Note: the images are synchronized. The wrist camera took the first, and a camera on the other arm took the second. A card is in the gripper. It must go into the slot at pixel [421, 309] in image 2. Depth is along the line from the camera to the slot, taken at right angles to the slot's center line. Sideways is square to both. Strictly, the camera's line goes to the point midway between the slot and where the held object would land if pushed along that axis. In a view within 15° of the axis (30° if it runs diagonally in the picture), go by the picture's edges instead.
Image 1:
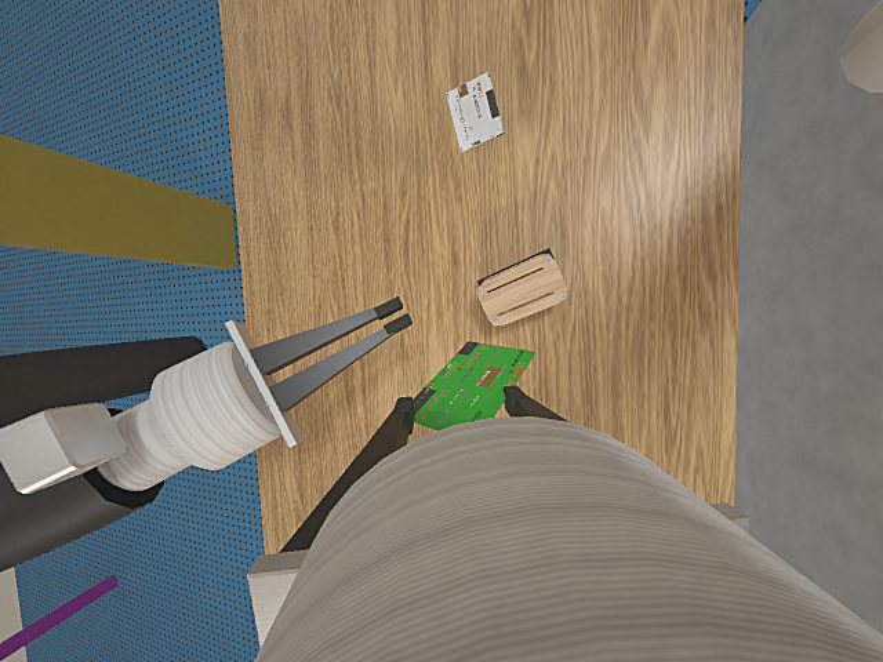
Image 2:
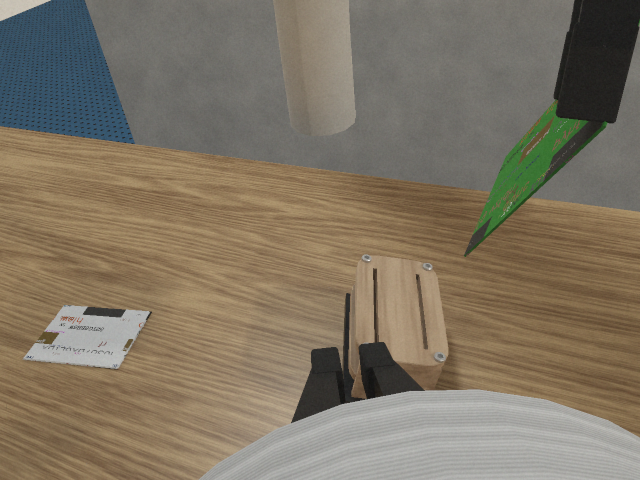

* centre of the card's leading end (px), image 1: (500, 346)
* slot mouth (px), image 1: (524, 304)
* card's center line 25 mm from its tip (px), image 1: (484, 365)
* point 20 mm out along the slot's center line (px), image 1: (524, 309)
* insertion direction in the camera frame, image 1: [0.24, -0.29, 0.93]
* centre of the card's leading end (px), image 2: (486, 204)
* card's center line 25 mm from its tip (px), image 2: (516, 173)
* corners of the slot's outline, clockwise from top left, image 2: (415, 274), (419, 274), (428, 349), (423, 348)
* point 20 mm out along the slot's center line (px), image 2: (430, 281)
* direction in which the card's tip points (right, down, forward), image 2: [-0.18, 0.41, 0.90]
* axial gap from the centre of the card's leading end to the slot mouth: 83.9 mm
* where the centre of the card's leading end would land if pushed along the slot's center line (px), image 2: (434, 340)
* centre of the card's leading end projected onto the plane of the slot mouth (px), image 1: (505, 317)
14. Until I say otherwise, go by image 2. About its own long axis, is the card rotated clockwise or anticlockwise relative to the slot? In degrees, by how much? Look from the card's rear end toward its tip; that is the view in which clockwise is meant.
19° clockwise
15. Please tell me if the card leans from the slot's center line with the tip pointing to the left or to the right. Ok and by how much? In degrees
13° left
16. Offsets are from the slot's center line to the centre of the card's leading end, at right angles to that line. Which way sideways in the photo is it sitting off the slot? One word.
right
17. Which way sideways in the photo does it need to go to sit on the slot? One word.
left
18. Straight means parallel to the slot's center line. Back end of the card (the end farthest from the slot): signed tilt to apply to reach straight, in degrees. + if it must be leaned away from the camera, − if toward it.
23°
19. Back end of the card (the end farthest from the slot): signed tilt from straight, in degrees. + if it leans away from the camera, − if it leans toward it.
-23°
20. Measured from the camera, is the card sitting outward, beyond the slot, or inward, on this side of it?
Inward
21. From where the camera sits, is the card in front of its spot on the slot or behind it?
in front
